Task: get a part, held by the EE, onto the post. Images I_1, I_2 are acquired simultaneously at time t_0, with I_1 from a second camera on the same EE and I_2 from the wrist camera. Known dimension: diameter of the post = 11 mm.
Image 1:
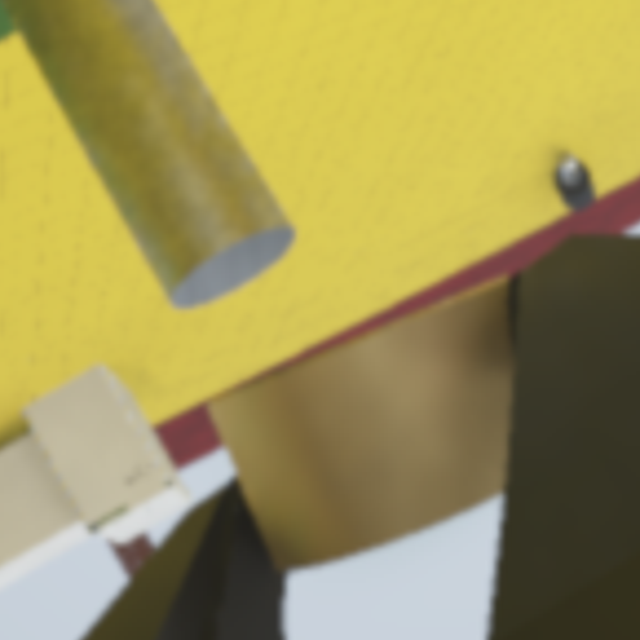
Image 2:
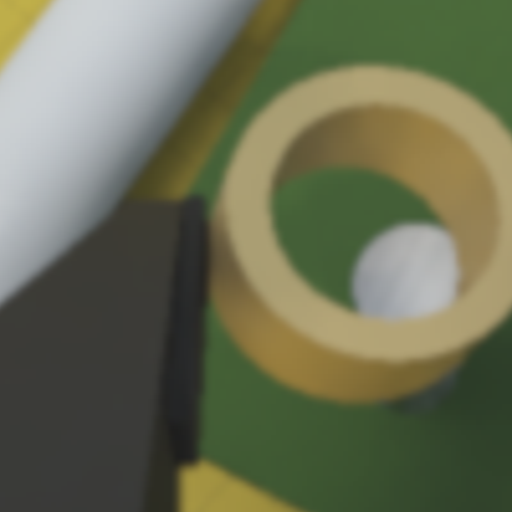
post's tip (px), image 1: (234, 268)
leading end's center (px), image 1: (358, 338)
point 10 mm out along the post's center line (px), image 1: (302, 380)
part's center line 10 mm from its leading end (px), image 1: (411, 465)
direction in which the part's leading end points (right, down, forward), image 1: [-0.39, -0.91, 0.12]
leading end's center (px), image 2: (352, 263)
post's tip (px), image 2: (417, 285)
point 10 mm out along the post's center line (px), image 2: (419, 262)
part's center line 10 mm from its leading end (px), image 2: (377, 222)
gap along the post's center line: 9.9 mm
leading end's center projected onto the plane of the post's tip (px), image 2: (354, 286)
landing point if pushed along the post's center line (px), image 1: (288, 227)

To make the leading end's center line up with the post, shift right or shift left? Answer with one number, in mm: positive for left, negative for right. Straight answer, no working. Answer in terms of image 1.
5.1

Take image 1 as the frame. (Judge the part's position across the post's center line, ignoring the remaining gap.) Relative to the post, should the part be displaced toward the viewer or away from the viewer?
Away from the viewer

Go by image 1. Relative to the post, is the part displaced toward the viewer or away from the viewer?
Toward the viewer

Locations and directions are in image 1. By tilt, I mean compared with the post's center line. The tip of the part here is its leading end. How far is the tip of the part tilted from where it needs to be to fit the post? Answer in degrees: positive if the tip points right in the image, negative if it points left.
+9°

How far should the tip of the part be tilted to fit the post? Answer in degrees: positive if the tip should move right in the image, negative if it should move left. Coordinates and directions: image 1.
-9°

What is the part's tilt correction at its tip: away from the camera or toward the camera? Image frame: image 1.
The tip needs 11° away from the camera.

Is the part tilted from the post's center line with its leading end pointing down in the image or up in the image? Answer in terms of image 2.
down

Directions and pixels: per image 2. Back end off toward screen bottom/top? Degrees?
Toward screen top, 7°
